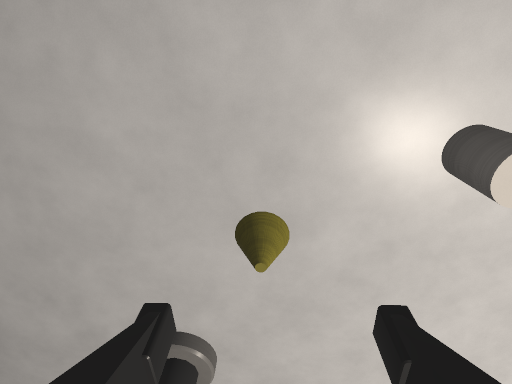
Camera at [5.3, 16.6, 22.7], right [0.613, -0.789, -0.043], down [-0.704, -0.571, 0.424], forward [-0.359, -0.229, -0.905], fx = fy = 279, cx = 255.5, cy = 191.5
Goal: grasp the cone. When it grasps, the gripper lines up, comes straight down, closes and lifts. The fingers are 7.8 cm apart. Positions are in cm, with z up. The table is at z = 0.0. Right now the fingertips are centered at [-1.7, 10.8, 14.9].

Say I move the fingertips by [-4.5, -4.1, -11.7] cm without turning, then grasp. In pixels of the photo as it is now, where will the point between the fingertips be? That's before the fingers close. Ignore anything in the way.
[275, 256]

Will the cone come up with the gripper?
Yes.

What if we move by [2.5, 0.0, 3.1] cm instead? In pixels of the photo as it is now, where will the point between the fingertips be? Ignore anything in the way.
[336, 367]

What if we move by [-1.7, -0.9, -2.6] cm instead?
[263, 302]

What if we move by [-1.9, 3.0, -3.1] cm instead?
[199, 258]

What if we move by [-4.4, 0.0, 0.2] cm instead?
[208, 376]

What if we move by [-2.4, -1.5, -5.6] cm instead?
[265, 275]

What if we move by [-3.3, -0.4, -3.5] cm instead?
[239, 302]

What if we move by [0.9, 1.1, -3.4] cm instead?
[265, 238]

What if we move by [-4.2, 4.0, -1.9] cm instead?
[149, 294]
